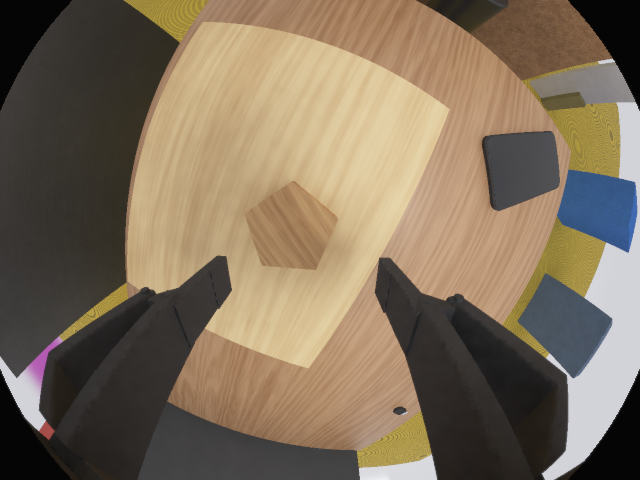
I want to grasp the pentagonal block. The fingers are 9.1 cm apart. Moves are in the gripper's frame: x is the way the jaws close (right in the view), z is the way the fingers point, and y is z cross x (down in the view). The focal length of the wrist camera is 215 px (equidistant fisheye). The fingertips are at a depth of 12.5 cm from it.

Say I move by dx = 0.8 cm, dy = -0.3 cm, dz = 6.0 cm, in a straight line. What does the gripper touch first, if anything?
The pentagonal block

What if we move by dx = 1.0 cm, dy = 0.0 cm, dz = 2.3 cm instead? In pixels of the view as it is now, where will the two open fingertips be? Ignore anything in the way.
[253, 260] and [382, 261]

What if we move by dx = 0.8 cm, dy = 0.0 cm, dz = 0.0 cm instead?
[241, 274] and [389, 275]

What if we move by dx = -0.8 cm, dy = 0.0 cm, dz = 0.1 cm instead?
[218, 271] and [363, 274]

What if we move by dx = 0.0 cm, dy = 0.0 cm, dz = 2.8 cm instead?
[242, 257] and [367, 258]

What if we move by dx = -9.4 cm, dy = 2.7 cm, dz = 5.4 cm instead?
[173, 269] and [253, 274]

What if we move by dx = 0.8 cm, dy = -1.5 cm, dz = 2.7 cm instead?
[251, 238] and [380, 238]
